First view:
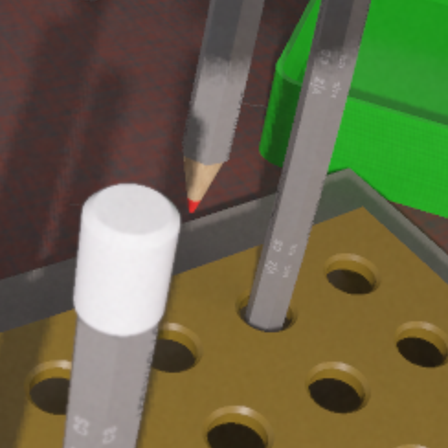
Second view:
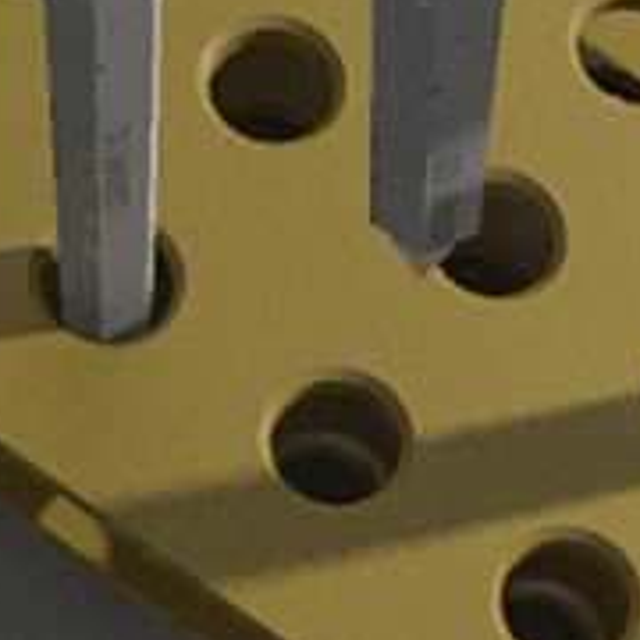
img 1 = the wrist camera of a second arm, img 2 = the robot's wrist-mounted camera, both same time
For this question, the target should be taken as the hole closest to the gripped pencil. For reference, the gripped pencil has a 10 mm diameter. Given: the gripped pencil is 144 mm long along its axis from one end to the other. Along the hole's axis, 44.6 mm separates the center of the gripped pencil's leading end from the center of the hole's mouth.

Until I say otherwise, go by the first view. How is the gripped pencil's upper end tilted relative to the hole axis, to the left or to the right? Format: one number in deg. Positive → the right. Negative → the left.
+2
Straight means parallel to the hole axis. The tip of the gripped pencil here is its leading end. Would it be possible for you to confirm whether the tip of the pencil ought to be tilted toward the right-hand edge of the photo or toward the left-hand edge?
It ought to be tilted toward the right-hand edge.
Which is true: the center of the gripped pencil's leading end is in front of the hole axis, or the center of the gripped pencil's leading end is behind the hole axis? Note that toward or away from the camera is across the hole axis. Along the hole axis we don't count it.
In front
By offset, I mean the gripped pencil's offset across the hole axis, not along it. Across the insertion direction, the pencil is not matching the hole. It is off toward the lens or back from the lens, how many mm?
Toward the lens, 3.4 mm.
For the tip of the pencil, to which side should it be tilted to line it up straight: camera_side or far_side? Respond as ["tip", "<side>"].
["tip", "far_side"]
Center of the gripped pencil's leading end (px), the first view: (191, 211)
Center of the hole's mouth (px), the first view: (169, 347)
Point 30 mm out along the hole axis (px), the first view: (188, 254)
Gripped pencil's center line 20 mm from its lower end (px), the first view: (210, 126)
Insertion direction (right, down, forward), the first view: [-0.08, 0.85, 0.53]
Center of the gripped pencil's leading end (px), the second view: (421, 271)
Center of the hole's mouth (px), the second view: (336, 438)
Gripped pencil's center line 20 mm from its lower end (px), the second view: (428, 167)
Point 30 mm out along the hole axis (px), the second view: (363, 330)
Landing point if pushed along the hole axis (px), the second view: (371, 441)
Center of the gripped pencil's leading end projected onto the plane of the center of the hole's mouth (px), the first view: (162, 356)
